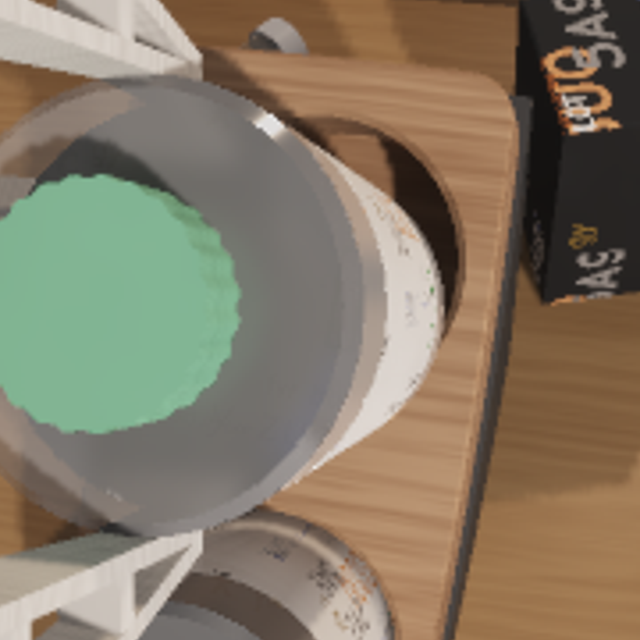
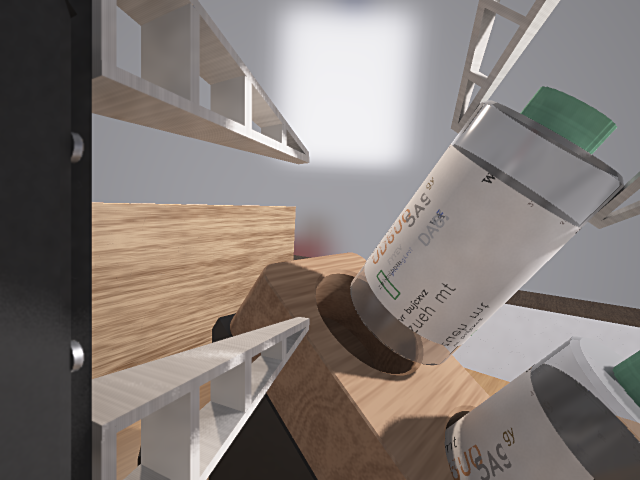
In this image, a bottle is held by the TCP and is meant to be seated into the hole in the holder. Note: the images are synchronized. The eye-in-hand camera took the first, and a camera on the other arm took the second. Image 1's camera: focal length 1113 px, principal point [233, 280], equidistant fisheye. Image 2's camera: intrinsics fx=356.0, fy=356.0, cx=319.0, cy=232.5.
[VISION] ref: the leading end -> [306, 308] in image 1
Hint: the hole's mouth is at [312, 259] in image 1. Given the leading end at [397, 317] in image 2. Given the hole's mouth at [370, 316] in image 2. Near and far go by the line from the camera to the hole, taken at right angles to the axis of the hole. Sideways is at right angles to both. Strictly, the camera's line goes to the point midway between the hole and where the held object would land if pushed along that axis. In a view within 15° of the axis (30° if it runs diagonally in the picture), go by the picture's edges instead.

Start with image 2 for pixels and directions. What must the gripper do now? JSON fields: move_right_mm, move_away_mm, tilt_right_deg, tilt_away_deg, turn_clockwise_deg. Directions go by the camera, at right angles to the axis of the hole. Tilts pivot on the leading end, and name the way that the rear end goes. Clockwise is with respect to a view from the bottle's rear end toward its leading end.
{"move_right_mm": -9.9, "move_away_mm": -0.4, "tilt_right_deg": 3, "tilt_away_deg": 0, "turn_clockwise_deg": 0}
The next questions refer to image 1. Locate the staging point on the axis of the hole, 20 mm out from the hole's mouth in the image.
[290, 259]
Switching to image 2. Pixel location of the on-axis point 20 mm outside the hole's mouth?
[394, 289]
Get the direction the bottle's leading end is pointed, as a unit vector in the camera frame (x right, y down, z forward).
[-0.47, 0.77, 0.43]
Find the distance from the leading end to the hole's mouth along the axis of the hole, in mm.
10.1
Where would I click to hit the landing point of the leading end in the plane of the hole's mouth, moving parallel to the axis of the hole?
[385, 330]
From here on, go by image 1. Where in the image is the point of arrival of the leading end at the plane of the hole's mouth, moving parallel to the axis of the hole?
[317, 306]
